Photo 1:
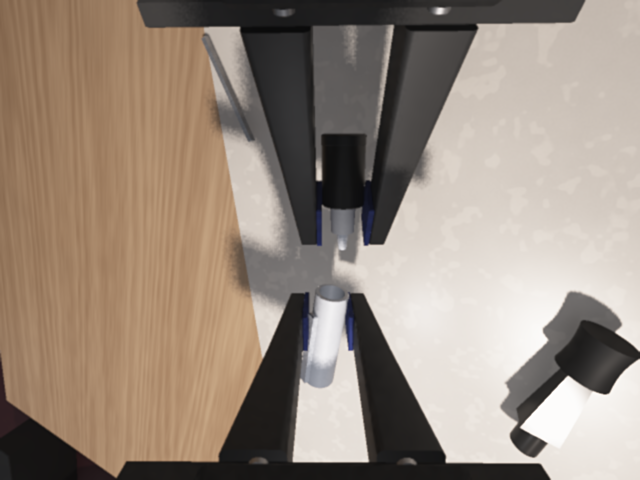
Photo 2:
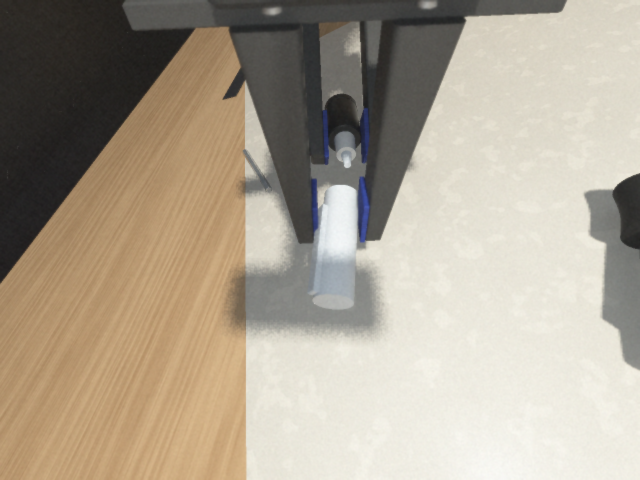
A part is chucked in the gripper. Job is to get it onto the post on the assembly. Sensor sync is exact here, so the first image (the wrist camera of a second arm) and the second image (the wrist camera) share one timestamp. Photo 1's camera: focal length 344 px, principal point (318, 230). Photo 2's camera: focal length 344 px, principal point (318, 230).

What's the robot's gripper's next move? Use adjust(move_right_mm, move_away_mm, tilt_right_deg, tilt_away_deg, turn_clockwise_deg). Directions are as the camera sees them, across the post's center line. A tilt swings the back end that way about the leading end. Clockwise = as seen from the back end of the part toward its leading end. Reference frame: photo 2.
adjust(4.3, 1.5, 8, -4, 0)
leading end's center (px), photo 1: (332, 292)
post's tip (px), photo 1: (342, 248)
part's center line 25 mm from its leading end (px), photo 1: (325, 335)
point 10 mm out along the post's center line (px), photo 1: (342, 269)
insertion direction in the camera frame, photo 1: [-0.01, -0.96, -0.29]
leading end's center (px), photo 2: (341, 195)
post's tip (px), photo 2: (347, 165)
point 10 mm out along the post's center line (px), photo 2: (349, 179)
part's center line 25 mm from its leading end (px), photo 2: (337, 242)
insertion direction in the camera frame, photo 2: [-0.03, -0.79, 0.61]
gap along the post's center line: 21 mm
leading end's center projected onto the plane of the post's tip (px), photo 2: (338, 164)
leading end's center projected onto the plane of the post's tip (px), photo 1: (332, 249)
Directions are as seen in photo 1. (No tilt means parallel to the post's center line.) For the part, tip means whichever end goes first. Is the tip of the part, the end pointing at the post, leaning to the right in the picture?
Yes
